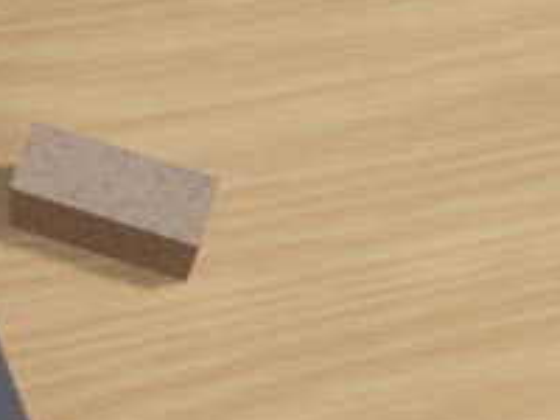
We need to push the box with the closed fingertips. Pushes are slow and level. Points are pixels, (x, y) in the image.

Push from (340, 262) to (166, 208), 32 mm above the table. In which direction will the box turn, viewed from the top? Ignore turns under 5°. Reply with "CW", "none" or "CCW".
none
